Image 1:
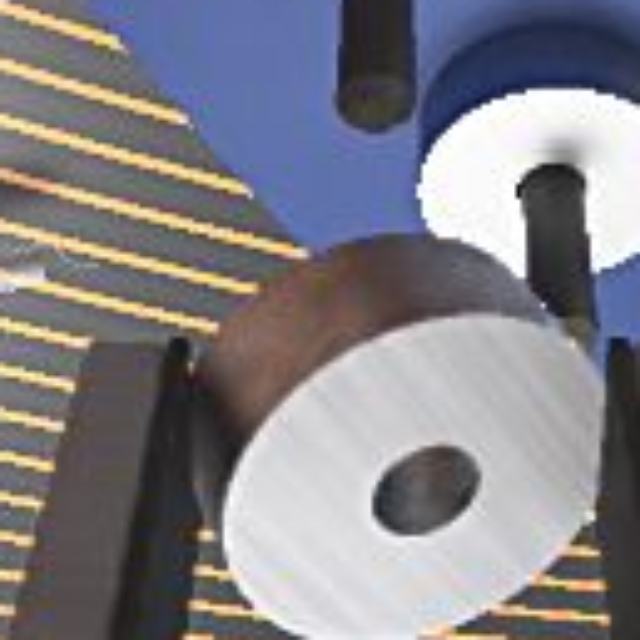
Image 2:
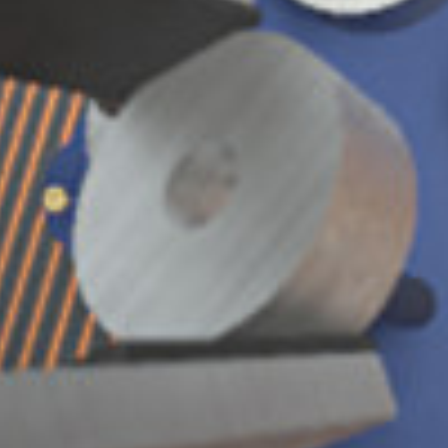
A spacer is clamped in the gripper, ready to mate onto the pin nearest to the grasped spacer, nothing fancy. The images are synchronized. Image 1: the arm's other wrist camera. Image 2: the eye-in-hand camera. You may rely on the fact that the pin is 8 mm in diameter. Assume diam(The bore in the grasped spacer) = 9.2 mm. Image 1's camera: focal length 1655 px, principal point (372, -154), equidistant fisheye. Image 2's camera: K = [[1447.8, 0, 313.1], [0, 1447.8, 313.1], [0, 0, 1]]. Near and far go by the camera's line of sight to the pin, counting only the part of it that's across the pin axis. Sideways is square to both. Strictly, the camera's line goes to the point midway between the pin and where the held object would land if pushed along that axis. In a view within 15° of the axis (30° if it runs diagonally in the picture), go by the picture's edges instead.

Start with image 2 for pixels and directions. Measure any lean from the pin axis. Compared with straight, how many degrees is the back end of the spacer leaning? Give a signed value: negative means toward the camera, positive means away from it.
+25°
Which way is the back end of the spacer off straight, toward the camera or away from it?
Away from the camera, by 25°.
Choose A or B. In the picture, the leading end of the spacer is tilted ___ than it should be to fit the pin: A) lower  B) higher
A
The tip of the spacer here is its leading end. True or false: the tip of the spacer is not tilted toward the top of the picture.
True
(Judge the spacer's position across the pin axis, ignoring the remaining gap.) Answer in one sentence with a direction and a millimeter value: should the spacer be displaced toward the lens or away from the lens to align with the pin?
It should be displaced 1.9 mm away from the lens.
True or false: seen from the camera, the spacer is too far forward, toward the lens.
True
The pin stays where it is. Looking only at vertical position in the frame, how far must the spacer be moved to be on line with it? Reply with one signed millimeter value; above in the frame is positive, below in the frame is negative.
-1.6 mm
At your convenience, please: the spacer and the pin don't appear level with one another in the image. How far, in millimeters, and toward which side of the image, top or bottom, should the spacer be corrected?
Toward the bottom, 1.6 mm
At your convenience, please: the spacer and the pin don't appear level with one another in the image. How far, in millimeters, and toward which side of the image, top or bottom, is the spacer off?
Toward the top, 1.6 mm
